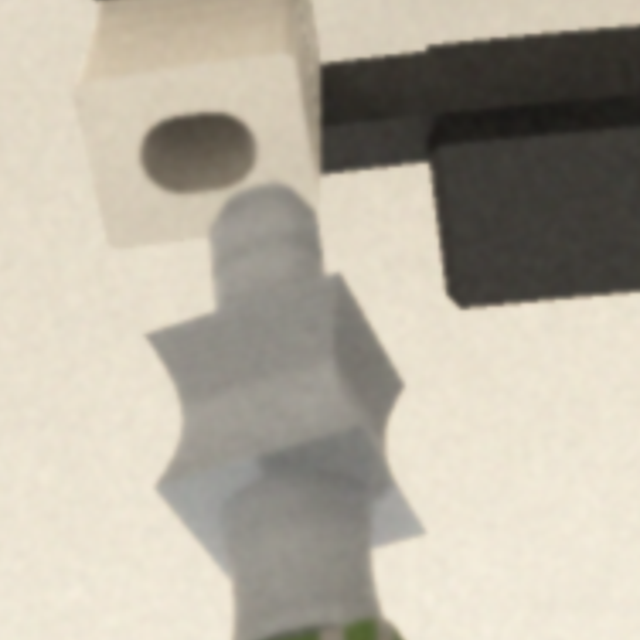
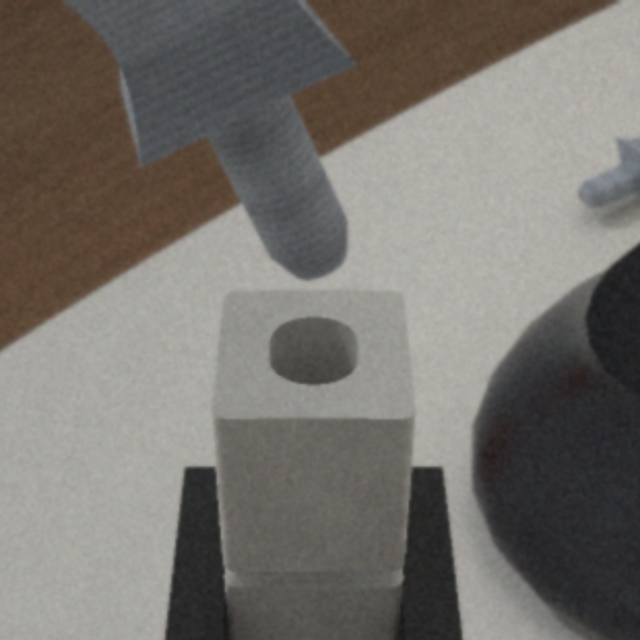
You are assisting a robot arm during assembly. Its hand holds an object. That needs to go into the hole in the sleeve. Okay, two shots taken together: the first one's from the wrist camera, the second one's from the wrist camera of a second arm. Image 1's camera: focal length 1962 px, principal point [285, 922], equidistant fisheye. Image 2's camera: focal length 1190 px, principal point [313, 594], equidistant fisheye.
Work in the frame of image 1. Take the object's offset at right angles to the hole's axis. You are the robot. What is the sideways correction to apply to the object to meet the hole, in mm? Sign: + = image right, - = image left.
-4 mm
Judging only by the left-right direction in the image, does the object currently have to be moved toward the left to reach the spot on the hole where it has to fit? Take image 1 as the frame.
Yes
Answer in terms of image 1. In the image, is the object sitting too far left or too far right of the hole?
Right
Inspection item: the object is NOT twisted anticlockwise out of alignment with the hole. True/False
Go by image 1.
False
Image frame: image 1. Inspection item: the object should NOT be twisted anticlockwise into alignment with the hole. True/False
True
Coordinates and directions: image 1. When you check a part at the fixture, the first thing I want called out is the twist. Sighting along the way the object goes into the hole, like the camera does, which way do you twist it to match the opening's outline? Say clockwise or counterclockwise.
clockwise
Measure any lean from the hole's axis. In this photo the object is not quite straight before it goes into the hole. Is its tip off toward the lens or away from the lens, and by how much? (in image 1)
Toward the lens, 20°
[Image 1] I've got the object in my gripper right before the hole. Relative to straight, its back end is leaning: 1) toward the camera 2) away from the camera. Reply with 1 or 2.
2
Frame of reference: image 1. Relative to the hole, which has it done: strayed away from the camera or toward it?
toward
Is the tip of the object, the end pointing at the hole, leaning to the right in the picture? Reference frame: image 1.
No
